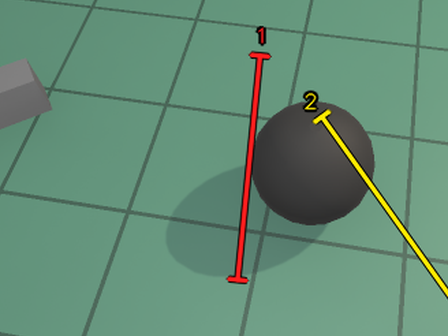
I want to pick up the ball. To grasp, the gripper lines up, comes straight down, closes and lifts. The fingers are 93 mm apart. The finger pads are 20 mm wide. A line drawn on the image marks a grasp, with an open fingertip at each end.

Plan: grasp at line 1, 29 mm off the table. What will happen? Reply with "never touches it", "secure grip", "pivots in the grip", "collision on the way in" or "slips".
slips
